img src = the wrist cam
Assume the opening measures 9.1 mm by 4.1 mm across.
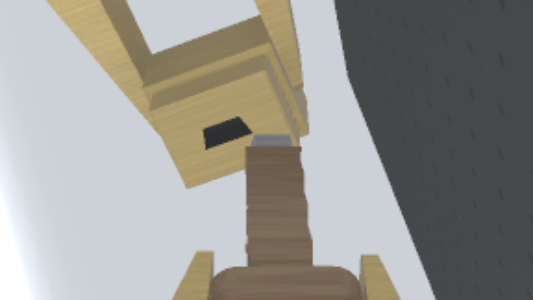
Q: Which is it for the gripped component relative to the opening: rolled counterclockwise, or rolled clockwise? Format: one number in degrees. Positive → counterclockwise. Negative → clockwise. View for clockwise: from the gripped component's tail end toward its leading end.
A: -23

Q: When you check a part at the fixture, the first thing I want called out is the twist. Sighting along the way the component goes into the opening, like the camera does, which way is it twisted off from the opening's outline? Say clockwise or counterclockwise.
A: clockwise

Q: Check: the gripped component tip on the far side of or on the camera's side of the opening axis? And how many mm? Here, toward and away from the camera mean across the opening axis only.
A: 2.3 mm to the camera's side

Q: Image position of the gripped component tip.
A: x=272, y=141

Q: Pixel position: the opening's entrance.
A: x=225, y=132

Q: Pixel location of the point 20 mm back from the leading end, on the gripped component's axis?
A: x=276, y=203

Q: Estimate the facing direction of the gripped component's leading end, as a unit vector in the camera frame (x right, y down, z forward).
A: [-0.04, -0.39, 0.92]

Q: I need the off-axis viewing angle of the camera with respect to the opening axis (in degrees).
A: 28

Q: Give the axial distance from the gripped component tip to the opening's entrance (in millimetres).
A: 7.5

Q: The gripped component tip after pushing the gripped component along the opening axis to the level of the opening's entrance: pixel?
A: x=271, y=121
